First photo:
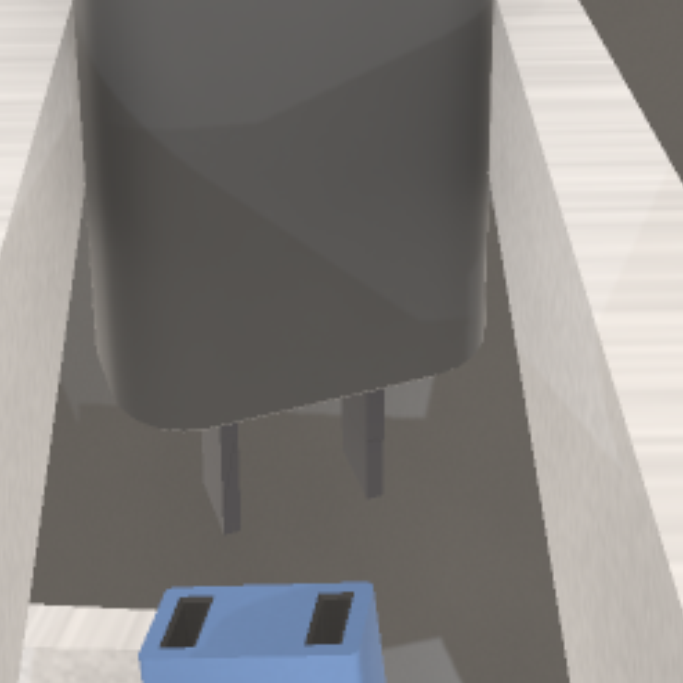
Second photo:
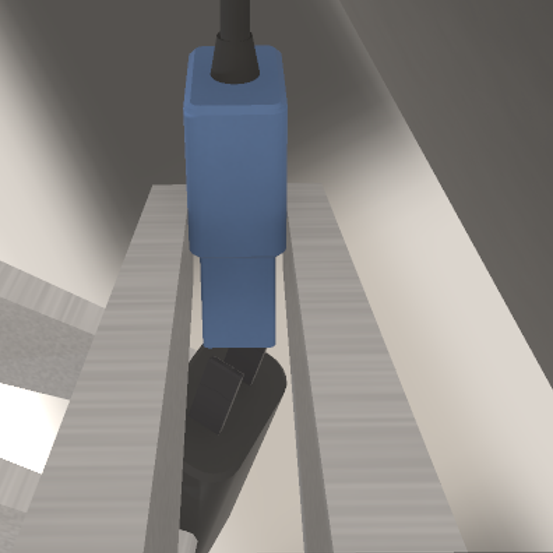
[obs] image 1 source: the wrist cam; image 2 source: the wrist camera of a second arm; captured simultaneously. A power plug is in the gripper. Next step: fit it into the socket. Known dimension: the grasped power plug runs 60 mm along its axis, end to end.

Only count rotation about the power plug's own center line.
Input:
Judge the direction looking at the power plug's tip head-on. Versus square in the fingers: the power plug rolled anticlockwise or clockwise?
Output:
clockwise

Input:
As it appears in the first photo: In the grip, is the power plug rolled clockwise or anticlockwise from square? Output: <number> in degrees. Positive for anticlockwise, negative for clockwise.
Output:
+18

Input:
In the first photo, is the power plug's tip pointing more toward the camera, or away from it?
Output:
away

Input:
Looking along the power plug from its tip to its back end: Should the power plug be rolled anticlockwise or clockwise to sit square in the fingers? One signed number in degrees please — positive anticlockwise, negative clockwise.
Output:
+18
